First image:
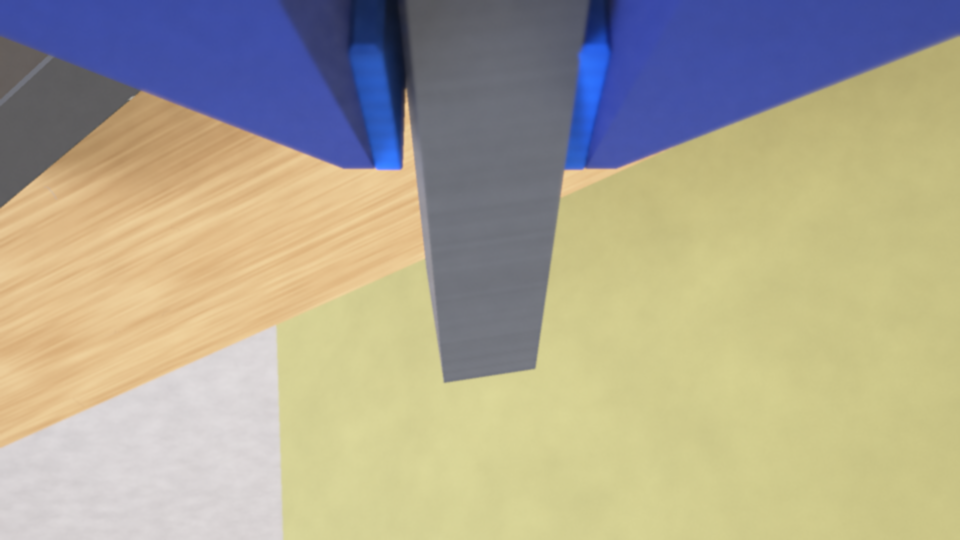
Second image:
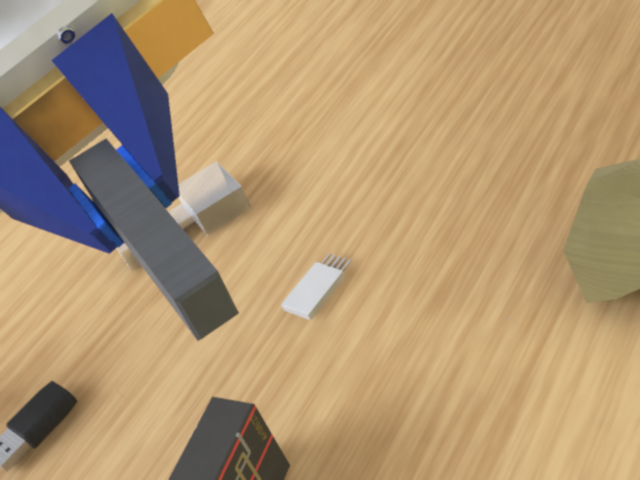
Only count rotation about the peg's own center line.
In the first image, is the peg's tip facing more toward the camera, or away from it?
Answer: away

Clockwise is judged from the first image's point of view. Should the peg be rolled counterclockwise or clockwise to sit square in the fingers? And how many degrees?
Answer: clockwise, 9°

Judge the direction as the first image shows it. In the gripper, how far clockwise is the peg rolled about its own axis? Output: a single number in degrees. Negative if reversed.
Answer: -9
